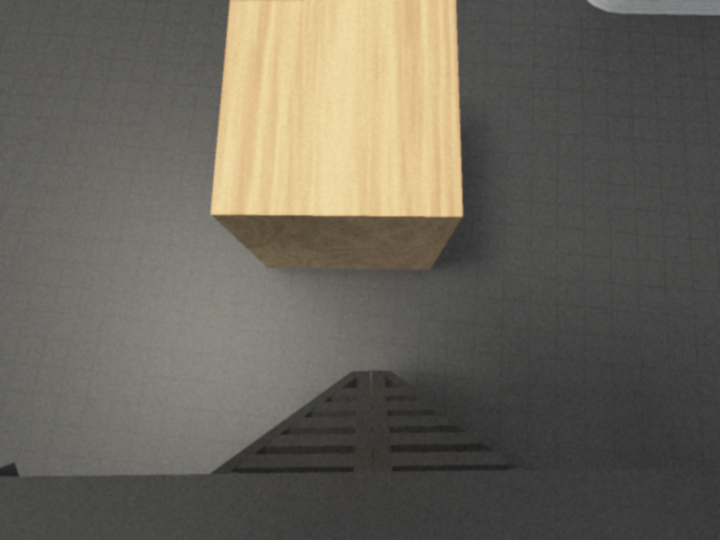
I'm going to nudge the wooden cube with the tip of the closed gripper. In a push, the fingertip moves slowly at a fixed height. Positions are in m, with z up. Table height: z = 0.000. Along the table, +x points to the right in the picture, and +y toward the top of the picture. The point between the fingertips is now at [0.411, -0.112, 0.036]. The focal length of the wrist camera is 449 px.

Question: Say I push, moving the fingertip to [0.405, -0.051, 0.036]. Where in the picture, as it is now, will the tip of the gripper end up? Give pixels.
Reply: [346, 148]

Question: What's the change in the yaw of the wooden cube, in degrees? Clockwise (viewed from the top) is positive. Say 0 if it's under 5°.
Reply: 0

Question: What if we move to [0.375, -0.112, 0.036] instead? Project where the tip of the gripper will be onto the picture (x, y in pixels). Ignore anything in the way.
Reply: [219, 389]

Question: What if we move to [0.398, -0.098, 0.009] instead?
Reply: [326, 336]

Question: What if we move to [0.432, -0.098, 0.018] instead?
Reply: [442, 334]

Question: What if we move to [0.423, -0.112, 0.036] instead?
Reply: [420, 389]

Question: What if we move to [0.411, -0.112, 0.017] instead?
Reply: [371, 385]

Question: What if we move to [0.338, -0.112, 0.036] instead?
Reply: [65, 389]
